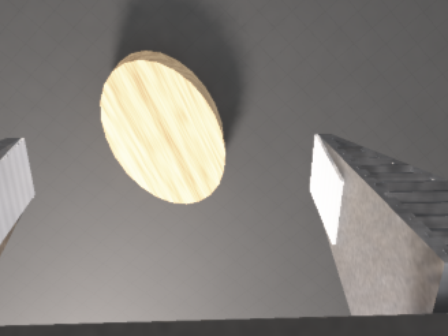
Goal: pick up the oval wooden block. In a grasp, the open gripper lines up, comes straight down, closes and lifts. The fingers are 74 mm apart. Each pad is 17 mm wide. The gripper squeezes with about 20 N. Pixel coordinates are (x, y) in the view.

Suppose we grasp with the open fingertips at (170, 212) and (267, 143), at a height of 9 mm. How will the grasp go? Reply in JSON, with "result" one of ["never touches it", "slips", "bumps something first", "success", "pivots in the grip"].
{"result": "slips"}
